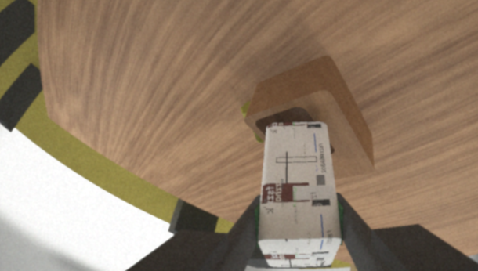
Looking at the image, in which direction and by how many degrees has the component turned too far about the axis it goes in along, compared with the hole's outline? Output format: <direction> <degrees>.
clockwise 29

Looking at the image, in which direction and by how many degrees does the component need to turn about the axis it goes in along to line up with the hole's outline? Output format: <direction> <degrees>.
counterclockwise 29

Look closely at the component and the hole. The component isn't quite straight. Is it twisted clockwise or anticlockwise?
clockwise

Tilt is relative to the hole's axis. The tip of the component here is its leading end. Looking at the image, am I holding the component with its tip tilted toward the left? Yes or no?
Yes

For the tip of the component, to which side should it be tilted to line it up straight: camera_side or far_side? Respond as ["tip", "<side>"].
["tip", "camera_side"]

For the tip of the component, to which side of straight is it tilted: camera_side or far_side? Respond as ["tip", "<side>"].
["tip", "far_side"]

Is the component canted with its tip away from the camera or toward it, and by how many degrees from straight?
Tip away from the camera, 6°

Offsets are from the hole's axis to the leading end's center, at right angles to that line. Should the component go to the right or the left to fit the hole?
It should go to the left.

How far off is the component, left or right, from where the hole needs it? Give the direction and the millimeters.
2 mm right

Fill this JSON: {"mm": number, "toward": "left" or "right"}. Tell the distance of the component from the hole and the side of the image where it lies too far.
{"mm": 2, "toward": "right"}
